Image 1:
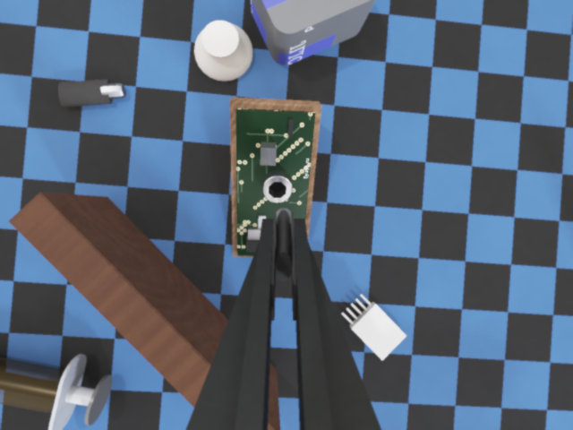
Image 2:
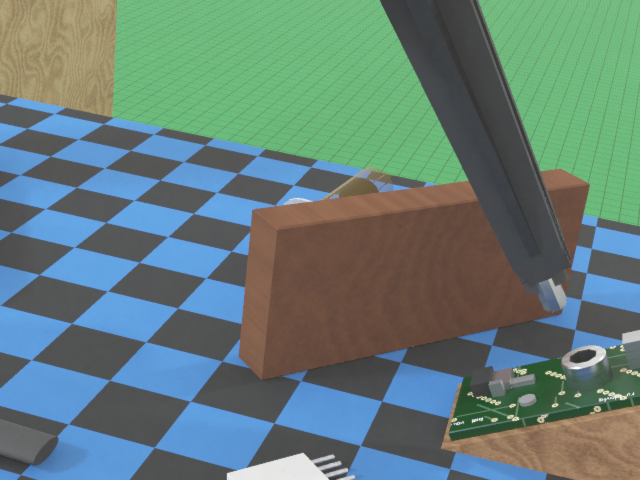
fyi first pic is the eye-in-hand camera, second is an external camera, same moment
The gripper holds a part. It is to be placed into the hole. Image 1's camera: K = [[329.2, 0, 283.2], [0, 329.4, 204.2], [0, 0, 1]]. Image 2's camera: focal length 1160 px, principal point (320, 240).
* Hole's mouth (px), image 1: (277, 190)
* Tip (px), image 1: (283, 213)
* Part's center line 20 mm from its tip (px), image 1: (283, 245)
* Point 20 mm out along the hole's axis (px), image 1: (278, 210)
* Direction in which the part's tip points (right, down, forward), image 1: [0.00, -0.53, 0.85]
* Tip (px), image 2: (556, 307)
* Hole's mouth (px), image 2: (582, 356)
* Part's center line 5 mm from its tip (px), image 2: (550, 292)
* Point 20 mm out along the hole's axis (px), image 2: (563, 295)
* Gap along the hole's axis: 17.9 mm
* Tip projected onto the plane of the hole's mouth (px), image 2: (574, 361)
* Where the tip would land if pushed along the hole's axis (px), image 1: (282, 195)

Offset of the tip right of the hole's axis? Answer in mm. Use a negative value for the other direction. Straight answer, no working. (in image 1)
2.0

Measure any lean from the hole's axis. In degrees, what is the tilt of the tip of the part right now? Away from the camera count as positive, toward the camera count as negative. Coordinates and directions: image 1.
-5°

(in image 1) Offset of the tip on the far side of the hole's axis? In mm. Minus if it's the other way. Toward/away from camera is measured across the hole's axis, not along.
2.6

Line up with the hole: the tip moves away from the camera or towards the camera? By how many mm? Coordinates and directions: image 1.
2.6 mm towards

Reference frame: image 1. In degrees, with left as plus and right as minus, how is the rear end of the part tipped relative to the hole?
+2°

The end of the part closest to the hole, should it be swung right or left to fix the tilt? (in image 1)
It should be swung left.

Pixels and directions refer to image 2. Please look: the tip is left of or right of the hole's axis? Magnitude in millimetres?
2.8 mm left

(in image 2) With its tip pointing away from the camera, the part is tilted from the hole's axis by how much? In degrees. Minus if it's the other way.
-3
